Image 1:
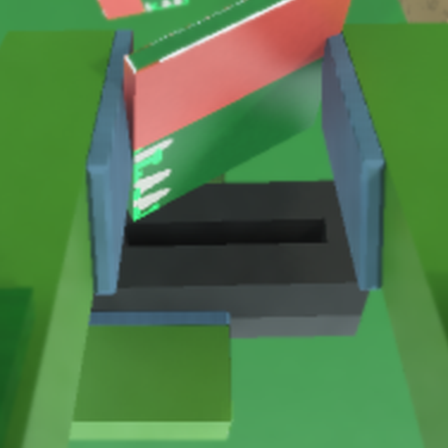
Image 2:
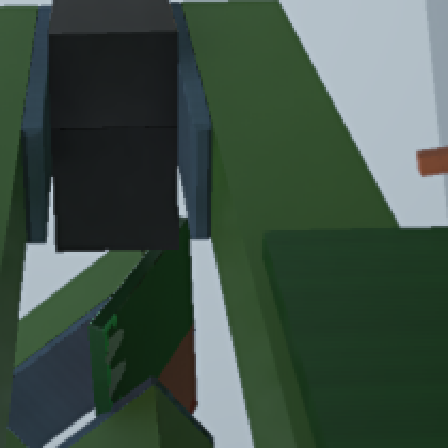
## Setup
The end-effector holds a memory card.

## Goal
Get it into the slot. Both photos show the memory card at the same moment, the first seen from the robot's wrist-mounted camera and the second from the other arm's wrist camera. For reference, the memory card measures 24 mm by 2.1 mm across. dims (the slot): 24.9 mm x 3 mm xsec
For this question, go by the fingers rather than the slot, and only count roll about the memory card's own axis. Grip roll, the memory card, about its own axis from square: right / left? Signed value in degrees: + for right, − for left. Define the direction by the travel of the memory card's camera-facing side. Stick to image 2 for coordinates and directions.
-30.2
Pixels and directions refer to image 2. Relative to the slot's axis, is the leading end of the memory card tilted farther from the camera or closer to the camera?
closer
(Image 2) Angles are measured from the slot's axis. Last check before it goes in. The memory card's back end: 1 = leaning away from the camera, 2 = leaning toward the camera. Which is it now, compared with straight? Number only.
1
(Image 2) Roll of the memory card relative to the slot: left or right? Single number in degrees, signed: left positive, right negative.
30.0
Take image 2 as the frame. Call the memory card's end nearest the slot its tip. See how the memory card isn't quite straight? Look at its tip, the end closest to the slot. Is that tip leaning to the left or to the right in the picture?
Left
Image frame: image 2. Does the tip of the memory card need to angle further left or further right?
Further right
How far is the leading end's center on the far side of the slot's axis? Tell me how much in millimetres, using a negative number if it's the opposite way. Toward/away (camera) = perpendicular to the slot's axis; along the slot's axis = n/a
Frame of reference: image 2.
0.1
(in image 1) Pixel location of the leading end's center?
[221, 165]
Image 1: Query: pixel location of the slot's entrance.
[224, 232]
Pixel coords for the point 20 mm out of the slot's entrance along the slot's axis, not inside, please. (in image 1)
[221, 168]
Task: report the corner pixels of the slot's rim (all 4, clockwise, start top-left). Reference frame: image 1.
[122, 223], [325, 218], [327, 242], [122, 247]
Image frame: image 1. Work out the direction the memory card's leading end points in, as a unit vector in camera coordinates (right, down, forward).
[-0.05, 0.58, 0.81]
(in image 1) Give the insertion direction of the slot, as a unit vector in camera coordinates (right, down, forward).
[0.04, 0.55, 0.84]
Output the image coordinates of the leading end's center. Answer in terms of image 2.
[142, 267]
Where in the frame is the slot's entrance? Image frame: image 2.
[113, 174]
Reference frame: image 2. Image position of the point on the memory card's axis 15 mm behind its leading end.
[148, 364]
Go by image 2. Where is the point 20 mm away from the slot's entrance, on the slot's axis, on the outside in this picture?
[116, 319]
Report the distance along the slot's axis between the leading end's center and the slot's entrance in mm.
12.7 mm
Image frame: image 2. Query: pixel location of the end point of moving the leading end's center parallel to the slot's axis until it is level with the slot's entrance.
[141, 173]
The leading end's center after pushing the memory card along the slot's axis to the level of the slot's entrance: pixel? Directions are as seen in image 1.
[223, 205]
